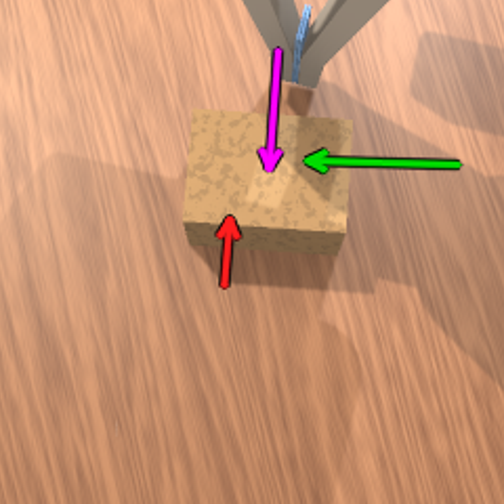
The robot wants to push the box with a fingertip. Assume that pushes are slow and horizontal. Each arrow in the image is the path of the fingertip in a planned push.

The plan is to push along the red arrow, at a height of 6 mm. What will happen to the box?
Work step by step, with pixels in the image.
The push goes from (224, 285) to (229, 219).
In the image, it goes mostly up.
The center of mass is at (267, 184). Projected to the push's height, it's at (267, 192).
The push's line passes left of the center of mass.
Pushing up, left of the center of mass, turns it clockwise.
Answer: It slides, and turns clockwise by about 15° (seen from above).
